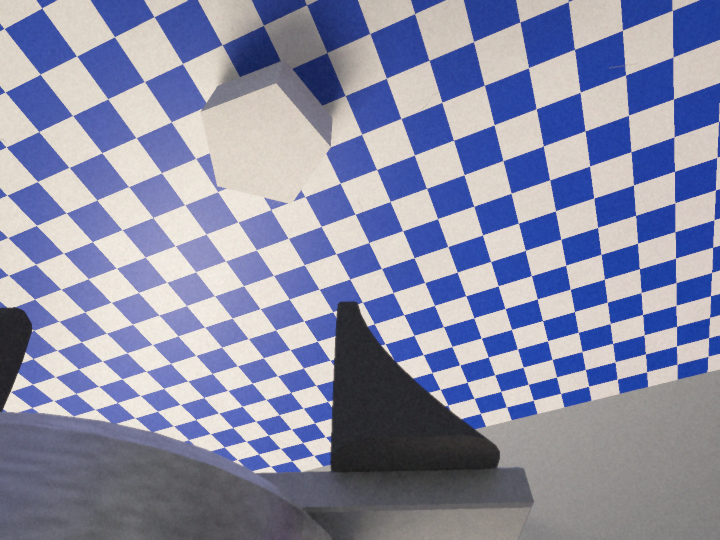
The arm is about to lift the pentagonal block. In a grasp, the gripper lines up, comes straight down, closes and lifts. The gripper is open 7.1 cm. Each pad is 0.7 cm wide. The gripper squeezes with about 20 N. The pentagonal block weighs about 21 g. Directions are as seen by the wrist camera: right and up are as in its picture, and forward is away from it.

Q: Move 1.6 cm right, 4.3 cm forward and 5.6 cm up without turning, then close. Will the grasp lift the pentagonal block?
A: Yes
